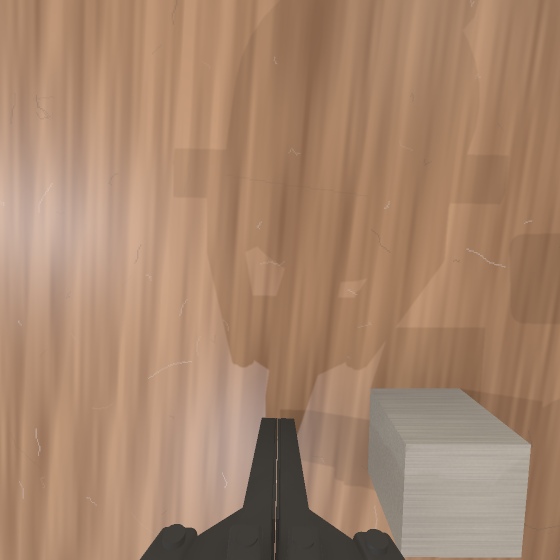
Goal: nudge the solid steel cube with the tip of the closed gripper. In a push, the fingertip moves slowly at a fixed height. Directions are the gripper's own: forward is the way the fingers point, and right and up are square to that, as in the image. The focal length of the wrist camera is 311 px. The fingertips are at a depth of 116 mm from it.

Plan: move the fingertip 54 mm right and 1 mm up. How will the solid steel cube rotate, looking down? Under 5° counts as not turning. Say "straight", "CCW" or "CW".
straight
